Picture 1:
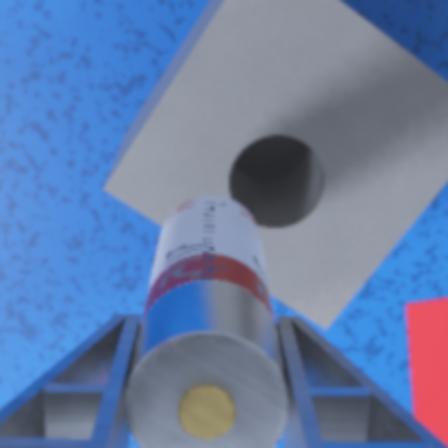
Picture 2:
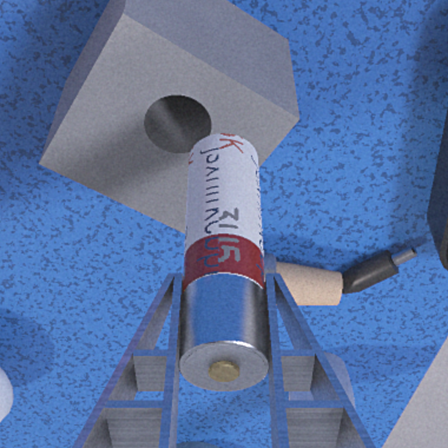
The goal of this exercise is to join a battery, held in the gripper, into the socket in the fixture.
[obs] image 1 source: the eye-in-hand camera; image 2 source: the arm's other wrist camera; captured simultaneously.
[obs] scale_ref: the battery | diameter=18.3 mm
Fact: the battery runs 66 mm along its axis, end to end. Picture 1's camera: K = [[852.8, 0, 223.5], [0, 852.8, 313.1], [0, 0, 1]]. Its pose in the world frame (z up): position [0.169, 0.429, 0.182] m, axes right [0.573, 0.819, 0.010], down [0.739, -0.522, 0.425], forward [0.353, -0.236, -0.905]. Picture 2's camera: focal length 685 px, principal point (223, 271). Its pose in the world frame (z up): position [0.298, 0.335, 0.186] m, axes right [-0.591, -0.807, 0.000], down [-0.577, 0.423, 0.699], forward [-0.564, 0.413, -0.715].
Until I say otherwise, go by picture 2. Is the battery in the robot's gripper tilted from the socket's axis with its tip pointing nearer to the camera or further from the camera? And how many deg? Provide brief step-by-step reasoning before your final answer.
Tip at (223, 160)
50 mm back along its center line: (223, 310)
If it were straight, that would be at (223, 298)
The difference has a component of 12.0 px further from the camera
At about 3.2 px/mm, that's 12.0 / 3.2 = 3.8 mm
Its tail end leans asin(3.8 / 50) = 4° that way, so its tip points nearer to the camera
Final answer: 4 degrees nearer
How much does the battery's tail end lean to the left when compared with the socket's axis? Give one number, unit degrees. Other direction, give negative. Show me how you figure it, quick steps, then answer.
Tip at (223, 160)
50 mm back along its center line: (223, 310)
If it were straight, that would be at (223, 298)
The difference has a component of 1.8 px to the right
At about 4.68 px/mm, that's 1.8 / 4.68 = 0.4 mm
Its tail end leans asin(0.4 / 50) = 0° that way
Final answer: 0
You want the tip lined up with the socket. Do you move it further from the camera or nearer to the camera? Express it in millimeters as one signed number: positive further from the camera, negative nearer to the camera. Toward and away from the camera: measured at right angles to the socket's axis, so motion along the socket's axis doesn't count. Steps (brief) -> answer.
Picture 2: tip at (223, 160), socket at (177, 125)
Picture 1: tip at (210, 244), socket at (276, 182)
Let g be the gap along the axis, d the offset away from picture 2's camera, and s the offset to the right in picture 2
s ≈ 13.1 mm
In picture 2 it looks 7.9 mm out along the axis: 0.54 g + 0.84 d - 0.05 s = 7.9
In picture 1 it looks 8.0 mm out along the axis: 0.29 g - 0.91 d - 0.31 s = 8.0
Solving: g = 24.4 mm, d = -5.5 mm
Final answer: 5.5
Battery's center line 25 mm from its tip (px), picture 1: (209, 289)
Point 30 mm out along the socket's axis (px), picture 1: (287, 232)
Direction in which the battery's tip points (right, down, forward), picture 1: [-0.01, -0.36, 0.93]
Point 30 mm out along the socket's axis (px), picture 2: (172, 187)
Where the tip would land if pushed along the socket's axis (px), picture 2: (223, 111)
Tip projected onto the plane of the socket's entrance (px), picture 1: (211, 203)
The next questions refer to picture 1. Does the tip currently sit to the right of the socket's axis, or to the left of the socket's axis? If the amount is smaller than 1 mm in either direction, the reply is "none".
Left
